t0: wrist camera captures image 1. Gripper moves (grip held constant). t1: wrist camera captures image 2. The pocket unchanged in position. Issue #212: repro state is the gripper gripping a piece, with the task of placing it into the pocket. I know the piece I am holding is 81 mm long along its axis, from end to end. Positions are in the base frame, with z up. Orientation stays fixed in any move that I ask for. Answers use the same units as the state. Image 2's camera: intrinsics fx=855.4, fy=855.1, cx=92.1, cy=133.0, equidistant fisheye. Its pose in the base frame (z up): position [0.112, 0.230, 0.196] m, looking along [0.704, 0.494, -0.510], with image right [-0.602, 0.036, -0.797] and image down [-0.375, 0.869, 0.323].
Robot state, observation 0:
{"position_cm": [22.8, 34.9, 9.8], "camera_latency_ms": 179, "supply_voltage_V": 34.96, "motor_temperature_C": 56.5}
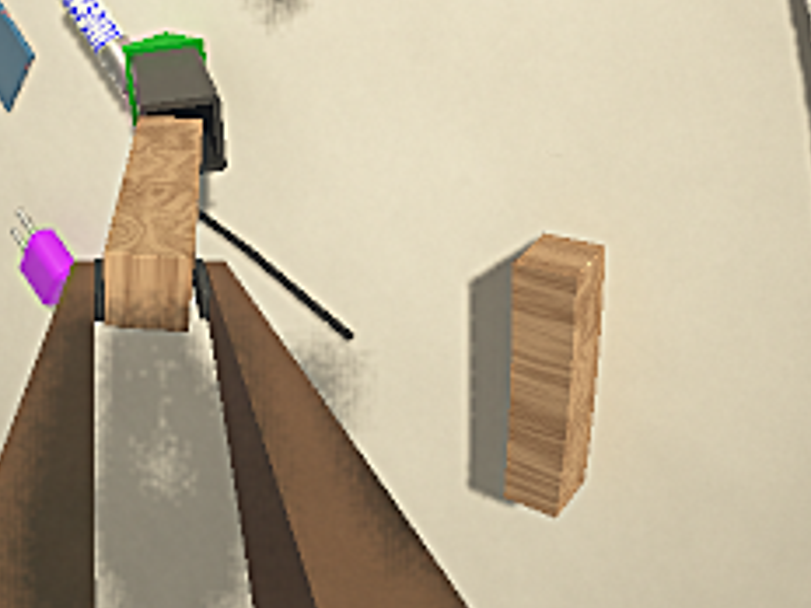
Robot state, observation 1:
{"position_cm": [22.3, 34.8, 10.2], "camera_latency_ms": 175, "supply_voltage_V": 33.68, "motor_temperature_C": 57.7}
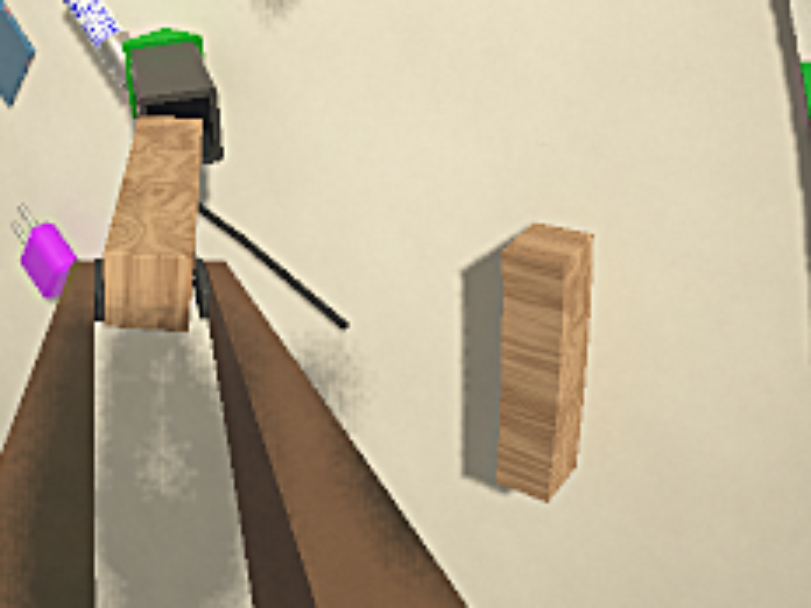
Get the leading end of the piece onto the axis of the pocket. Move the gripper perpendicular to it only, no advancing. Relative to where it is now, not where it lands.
[-0.2, -0.2, -0.4]
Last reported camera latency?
175 ms
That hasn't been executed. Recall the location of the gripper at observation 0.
[22.8, 34.9, 9.8]
